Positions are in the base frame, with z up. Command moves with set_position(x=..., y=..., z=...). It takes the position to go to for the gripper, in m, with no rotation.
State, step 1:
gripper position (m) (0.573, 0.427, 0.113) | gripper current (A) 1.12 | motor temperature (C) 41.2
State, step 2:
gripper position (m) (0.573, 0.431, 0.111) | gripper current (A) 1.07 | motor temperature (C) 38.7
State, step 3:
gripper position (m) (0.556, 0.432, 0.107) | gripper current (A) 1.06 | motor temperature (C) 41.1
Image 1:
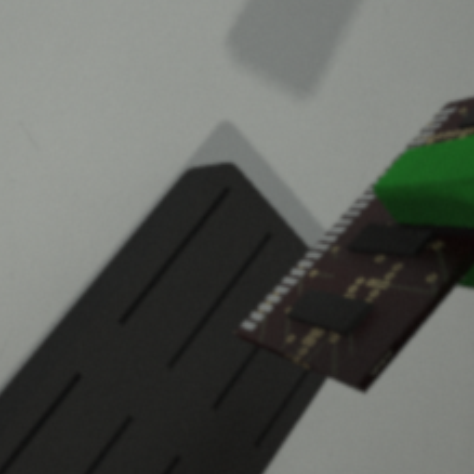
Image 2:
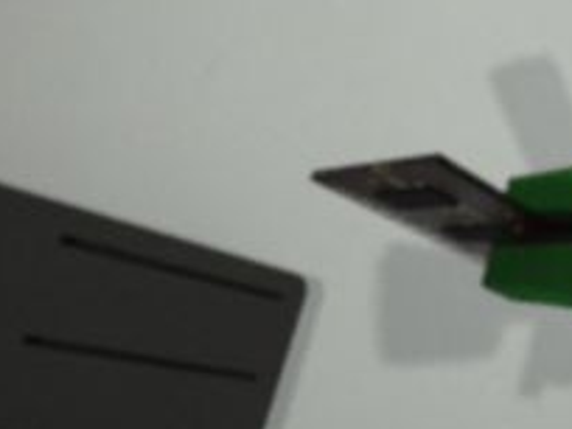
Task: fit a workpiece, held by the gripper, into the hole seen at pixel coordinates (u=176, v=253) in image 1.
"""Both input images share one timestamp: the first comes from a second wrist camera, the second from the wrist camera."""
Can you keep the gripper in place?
set_position(x=0.556, y=0.432, z=0.107)
